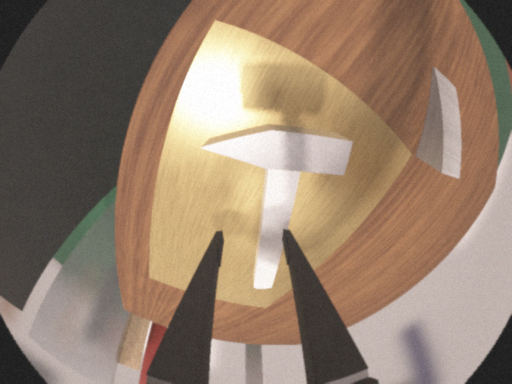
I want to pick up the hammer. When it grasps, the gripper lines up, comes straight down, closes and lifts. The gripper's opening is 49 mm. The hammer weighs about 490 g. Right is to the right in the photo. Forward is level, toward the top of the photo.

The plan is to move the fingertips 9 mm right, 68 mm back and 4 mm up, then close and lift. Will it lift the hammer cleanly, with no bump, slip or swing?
No.
